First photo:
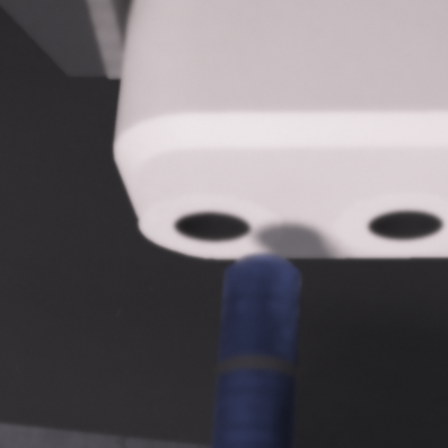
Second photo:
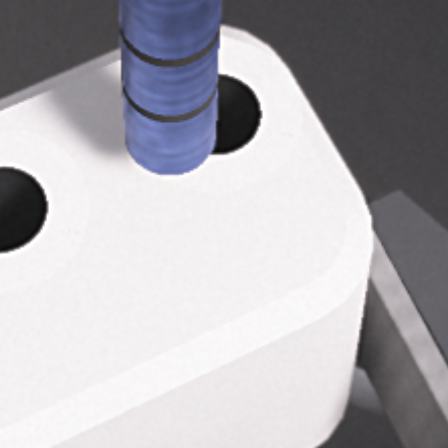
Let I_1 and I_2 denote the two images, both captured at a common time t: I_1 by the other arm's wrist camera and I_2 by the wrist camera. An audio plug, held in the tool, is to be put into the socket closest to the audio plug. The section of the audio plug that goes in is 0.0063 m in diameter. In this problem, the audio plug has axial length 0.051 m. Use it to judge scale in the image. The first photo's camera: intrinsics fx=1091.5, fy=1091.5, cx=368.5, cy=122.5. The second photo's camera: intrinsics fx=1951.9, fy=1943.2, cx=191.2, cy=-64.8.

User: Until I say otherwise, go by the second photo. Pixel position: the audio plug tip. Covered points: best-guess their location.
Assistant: (170, 141)

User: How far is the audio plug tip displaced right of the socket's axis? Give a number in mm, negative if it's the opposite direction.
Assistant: -3

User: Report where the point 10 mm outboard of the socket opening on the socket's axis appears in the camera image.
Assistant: (214, 47)

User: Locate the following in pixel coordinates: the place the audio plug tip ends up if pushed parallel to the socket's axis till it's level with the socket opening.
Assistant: (171, 169)

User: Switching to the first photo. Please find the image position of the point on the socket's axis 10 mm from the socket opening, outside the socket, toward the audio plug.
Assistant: (206, 336)

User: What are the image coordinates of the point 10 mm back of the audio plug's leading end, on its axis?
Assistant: (256, 380)

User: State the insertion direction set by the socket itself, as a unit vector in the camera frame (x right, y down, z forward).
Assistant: [-0.02, -0.87, 0.49]

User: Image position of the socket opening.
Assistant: (212, 227)

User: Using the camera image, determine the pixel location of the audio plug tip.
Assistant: (263, 263)

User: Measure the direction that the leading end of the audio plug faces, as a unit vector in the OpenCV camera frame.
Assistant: [0.00, -0.86, 0.50]

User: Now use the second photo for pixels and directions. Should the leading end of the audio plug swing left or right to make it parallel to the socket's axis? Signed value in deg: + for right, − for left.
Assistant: 1

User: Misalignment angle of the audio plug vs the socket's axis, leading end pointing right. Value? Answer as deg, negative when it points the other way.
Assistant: -1

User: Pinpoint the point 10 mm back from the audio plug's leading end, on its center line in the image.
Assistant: (169, 72)

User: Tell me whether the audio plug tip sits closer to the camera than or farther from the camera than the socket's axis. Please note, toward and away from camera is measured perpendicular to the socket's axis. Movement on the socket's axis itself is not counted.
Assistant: closer

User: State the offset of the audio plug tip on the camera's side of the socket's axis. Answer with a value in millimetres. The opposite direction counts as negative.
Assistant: 4

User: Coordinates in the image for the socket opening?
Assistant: (215, 114)

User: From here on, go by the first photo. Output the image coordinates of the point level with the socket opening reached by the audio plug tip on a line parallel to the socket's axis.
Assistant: (265, 214)
